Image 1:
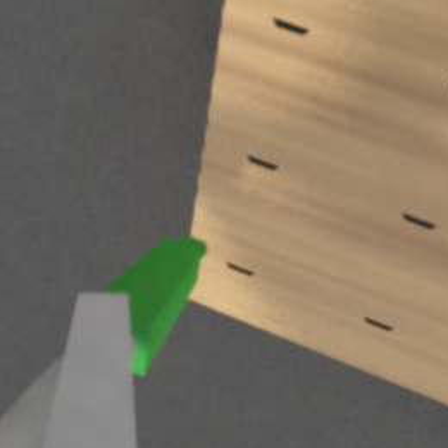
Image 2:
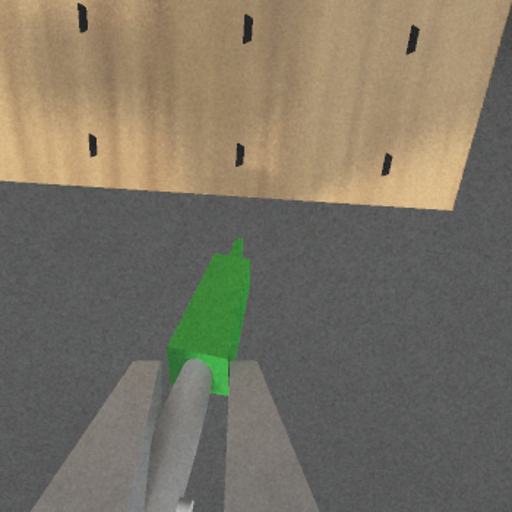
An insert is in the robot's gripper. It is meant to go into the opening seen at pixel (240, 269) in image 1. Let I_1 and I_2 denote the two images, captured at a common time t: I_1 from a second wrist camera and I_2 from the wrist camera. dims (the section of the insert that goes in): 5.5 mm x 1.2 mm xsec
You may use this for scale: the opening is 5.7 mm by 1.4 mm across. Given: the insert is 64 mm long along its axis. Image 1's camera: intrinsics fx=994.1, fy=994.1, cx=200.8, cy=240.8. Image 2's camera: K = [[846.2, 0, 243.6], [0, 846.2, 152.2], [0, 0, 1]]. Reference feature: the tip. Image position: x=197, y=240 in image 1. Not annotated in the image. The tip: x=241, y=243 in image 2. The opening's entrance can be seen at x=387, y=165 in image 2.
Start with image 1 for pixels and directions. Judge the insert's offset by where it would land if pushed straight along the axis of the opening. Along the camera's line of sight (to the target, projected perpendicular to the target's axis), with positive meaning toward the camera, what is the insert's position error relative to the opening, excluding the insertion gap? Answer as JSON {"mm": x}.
{"mm": 25}
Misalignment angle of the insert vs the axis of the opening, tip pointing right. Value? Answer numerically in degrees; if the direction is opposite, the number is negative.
5
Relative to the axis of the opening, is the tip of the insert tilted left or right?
right
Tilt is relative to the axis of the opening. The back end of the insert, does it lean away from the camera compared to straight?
No
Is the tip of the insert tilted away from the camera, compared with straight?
Yes
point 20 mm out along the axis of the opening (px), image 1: x=196, y=348
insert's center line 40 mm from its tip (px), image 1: x=61, y=404
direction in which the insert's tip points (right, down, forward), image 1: [0.41, -0.50, 0.76]
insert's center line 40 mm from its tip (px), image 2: x=169, y=458
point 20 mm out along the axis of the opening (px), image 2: x=397, y=242
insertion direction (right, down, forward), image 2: [0.04, -0.63, 0.77]
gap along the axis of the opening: 20 mm
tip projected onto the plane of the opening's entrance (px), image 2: x=245, y=167
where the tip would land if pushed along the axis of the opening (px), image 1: x=244, y=162
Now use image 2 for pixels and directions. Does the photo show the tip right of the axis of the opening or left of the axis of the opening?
left
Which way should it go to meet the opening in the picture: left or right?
Right
